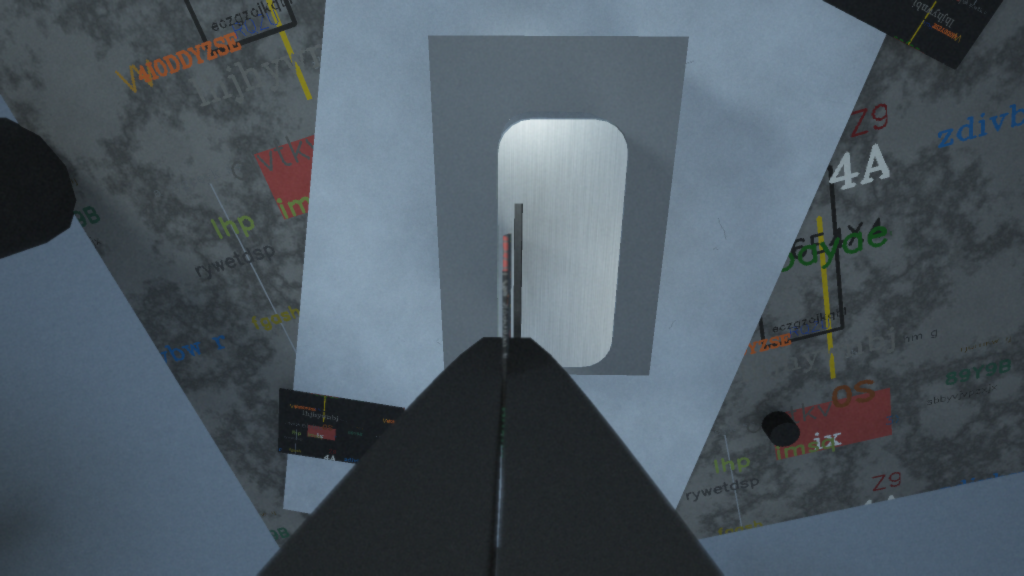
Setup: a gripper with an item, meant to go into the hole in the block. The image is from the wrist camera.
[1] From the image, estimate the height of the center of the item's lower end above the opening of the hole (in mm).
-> 9.0 mm
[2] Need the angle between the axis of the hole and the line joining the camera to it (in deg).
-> 20.7 deg
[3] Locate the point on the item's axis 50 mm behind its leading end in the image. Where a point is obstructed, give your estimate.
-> (507, 339)
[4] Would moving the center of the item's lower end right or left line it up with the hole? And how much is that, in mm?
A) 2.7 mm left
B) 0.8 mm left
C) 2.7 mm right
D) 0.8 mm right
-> C
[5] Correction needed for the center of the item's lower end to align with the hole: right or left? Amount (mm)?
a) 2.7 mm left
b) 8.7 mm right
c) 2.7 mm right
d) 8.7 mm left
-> c
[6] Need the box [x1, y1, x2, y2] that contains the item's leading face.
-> [508, 237, 511, 380]
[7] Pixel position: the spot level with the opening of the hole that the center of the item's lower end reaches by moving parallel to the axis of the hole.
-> (510, 299)
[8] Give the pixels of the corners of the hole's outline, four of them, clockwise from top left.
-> (514, 203), (522, 203), (520, 347), (513, 347)
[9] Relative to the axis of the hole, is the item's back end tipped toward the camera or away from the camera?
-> toward
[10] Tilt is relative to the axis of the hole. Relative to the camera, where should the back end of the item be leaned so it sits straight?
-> Away from the camera
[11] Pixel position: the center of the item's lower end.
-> (509, 309)
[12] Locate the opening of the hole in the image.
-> (517, 279)
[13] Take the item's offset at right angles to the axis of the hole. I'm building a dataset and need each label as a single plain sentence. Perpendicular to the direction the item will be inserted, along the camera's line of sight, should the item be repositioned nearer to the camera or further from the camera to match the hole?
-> It should be repositioned nearer to the camera.
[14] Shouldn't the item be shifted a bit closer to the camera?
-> Yes
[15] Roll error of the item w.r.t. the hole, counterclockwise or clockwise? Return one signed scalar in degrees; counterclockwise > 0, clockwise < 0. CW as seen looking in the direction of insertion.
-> 0.0
